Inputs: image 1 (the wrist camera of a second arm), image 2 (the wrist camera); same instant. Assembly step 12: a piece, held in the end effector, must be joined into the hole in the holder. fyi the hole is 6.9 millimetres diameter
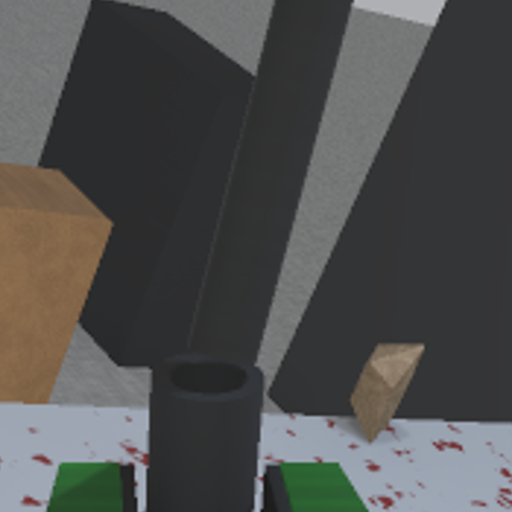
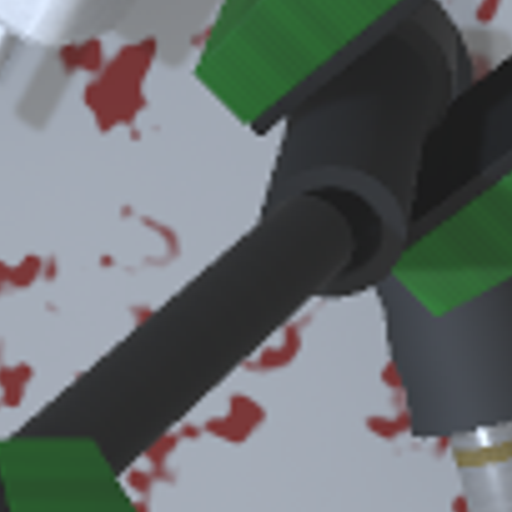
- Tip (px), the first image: (221, 355)
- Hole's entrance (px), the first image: (207, 376)
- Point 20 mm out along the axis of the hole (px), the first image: (220, 161)
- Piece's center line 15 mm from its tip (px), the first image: (264, 190)
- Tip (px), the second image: (310, 237)
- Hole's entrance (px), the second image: (330, 233)
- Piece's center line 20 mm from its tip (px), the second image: (176, 356)
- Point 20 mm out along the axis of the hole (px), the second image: (300, 359)
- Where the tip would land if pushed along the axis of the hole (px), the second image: (313, 226)
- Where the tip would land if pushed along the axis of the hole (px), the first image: (220, 373)
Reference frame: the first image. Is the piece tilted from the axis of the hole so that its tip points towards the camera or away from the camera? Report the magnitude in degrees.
17 degrees towards
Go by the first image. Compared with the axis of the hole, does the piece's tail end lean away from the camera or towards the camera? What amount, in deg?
17 degrees away
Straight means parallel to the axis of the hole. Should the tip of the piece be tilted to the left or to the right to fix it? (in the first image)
The tip should be tilted to the right.
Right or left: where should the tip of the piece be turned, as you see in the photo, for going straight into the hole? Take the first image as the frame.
right
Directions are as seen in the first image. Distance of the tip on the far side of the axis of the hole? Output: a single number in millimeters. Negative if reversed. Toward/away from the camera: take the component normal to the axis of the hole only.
1
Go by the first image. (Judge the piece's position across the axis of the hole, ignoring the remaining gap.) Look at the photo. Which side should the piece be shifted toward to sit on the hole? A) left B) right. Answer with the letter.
A
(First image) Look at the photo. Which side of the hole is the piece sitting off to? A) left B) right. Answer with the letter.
B
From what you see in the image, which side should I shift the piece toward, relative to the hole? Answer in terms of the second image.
The right
